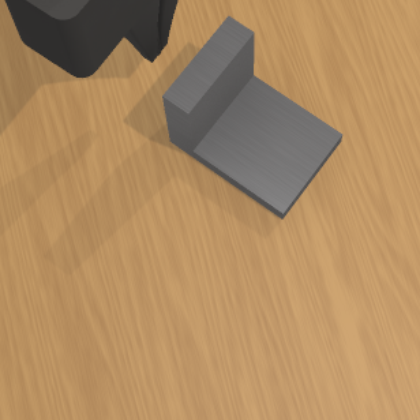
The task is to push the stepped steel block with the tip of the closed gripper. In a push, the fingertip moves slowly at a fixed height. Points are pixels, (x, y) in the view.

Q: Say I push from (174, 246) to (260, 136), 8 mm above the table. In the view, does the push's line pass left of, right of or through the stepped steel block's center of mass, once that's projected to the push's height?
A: Right of it

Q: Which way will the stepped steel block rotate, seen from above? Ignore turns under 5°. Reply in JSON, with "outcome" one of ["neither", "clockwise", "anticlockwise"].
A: {"outcome": "anticlockwise"}
